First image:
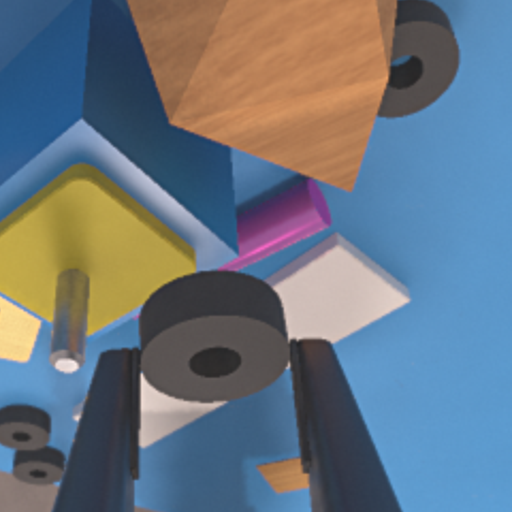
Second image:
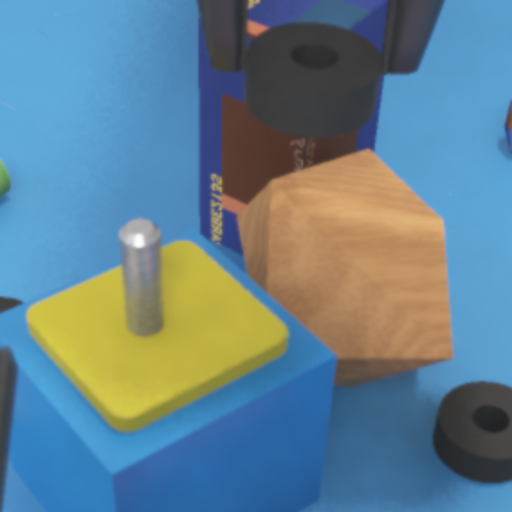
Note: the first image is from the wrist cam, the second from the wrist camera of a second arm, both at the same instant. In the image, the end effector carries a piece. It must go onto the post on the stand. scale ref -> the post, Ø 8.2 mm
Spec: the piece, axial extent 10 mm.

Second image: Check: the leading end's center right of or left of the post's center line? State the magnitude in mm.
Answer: right, 33.4 mm
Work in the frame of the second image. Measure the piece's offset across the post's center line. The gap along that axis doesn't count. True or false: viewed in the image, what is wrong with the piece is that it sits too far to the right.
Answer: True
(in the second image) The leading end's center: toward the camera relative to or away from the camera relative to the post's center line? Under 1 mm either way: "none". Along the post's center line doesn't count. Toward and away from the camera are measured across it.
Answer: away
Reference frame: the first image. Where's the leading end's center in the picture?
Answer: (210, 318)
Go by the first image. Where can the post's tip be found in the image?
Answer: (66, 365)
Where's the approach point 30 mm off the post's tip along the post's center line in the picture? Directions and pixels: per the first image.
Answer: (57, 484)
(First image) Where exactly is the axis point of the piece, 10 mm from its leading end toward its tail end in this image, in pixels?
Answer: (215, 362)
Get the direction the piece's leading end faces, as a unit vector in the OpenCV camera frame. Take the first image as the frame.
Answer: [-0.05, -0.85, 0.52]
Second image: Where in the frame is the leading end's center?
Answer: (309, 101)
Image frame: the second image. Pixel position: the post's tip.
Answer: (139, 227)
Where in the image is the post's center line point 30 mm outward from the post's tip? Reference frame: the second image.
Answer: (131, 89)
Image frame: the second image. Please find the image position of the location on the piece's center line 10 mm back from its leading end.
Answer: (315, 56)
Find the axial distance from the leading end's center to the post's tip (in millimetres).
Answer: 10.8 mm
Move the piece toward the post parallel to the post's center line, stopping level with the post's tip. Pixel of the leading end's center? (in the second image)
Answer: (305, 146)
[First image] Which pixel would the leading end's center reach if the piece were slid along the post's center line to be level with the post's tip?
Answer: (208, 274)
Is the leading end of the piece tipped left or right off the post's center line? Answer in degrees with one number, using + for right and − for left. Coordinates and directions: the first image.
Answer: -2
